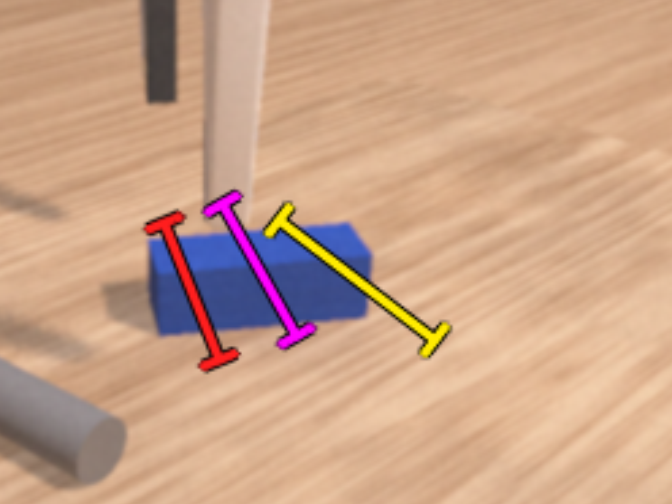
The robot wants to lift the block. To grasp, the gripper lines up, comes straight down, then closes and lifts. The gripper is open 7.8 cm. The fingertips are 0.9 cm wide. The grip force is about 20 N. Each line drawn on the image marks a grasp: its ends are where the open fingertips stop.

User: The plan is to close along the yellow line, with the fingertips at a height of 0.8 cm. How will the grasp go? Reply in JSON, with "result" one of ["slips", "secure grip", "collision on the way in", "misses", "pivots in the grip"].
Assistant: {"result": "secure grip"}
